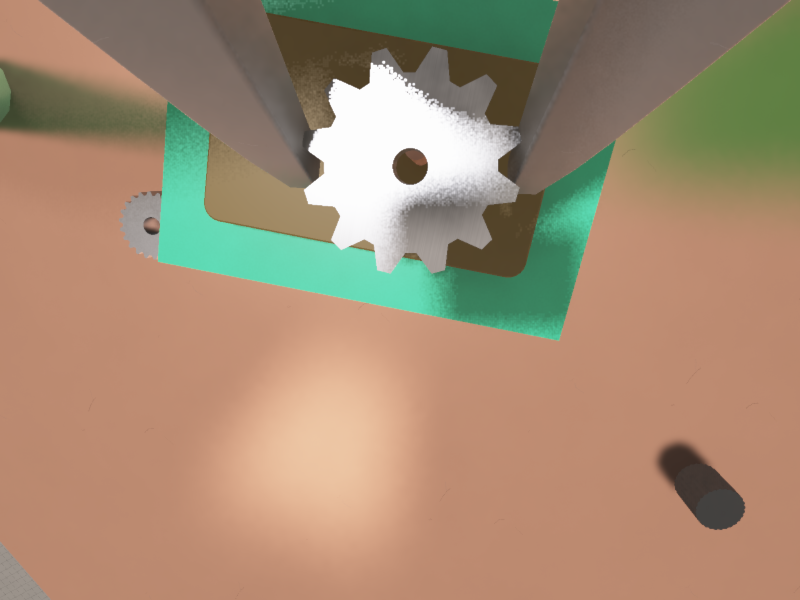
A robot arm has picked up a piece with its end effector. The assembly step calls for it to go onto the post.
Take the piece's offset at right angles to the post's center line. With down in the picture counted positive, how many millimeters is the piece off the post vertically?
5 mm

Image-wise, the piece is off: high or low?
Low
